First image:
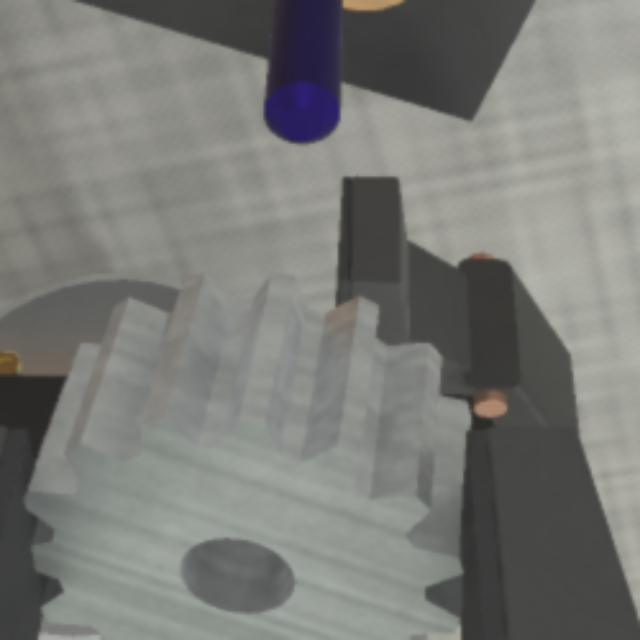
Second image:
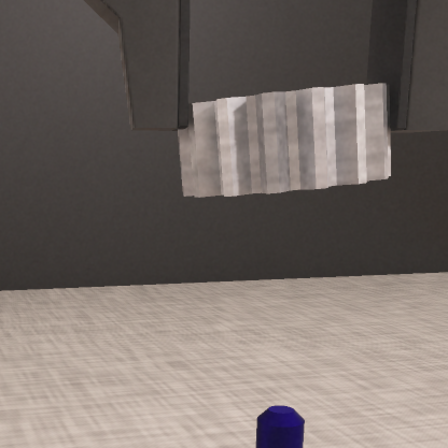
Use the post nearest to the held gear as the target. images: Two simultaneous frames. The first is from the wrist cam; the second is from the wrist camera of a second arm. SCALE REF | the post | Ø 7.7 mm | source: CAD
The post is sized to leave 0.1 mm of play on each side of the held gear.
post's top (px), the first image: [301, 125]
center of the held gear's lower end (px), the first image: [268, 422]
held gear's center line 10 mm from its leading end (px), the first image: [244, 539]
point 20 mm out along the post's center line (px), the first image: [292, 273]
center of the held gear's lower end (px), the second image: [284, 185]
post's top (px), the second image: [281, 409]
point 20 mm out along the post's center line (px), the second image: [287, 288]
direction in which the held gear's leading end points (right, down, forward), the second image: [0.10, 0.96, 0.26]
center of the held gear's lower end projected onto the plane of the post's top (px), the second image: [274, 409]
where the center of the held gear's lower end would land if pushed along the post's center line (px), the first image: [289, 124]

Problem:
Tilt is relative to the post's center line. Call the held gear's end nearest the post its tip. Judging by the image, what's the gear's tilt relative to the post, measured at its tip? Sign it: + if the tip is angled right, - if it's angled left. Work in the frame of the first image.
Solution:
6°

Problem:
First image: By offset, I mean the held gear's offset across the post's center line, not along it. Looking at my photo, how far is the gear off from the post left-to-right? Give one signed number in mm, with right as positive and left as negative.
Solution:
-1 mm

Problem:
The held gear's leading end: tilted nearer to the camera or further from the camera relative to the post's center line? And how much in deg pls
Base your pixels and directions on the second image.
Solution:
further, 1°

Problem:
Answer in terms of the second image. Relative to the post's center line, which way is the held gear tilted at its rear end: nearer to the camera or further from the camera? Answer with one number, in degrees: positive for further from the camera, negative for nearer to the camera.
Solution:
-1
